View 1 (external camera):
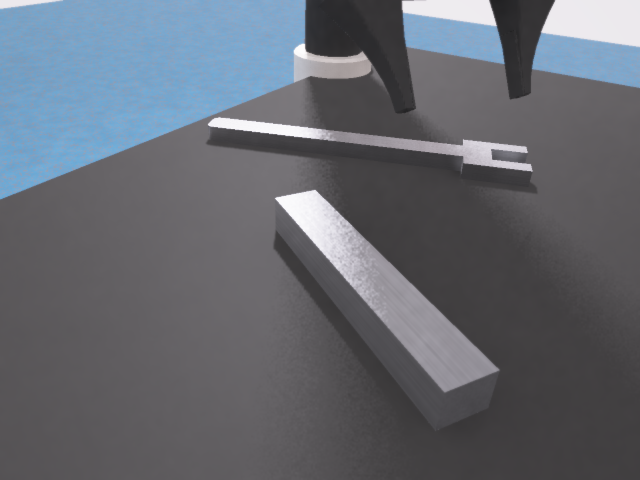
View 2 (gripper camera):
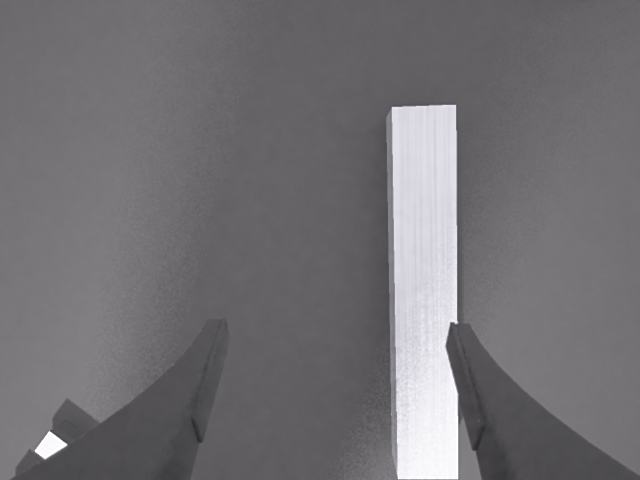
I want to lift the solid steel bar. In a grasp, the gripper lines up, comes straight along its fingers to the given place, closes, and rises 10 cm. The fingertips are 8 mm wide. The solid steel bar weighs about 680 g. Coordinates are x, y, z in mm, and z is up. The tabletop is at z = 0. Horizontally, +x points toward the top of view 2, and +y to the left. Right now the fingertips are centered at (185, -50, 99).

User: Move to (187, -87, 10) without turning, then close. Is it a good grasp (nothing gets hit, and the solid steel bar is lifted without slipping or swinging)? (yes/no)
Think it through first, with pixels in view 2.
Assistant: Open fingertips: (360, 270) and (482, 272)
Their height above the table: 10 mm
Way in: clear.
The fingers overlap it by 15 mm from their tips.
Width at the pads: 26 mm
Once gripped, the pads press on it head-on.
Weight: about 680 g
Center of mass: (421, 293)
The pads can hold that.
Answer: yes

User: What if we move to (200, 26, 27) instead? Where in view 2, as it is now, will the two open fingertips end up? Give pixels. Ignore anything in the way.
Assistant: (88, 244) and (216, 246)

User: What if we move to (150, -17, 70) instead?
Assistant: (151, 410) and (317, 414)
